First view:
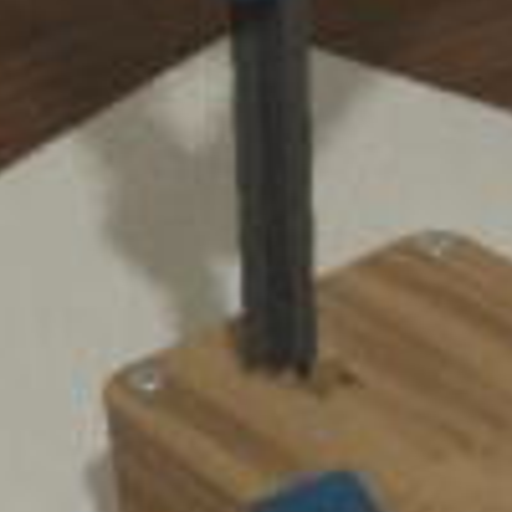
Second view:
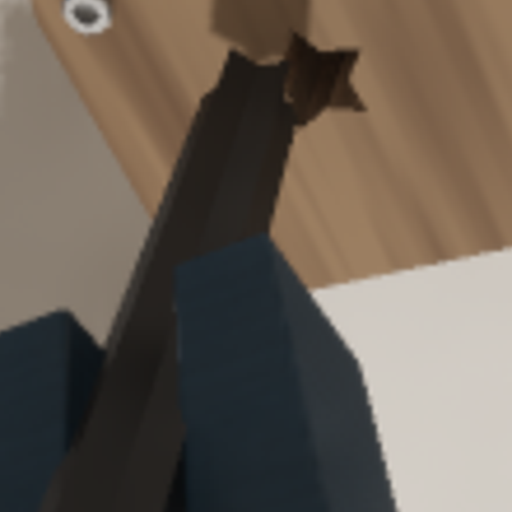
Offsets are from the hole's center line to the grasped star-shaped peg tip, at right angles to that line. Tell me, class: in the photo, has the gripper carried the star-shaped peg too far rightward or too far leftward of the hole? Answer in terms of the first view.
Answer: It has carried it too far leftward.
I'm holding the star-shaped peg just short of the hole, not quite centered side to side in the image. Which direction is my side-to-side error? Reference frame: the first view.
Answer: Leftward.
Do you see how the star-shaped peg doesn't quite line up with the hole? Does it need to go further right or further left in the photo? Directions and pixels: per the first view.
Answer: It needs to go further right.
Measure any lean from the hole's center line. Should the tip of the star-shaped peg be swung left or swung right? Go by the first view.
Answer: It should be swung right.
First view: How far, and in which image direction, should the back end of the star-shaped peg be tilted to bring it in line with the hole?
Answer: 3° to the left
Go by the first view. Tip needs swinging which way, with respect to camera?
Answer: Away from the camera.
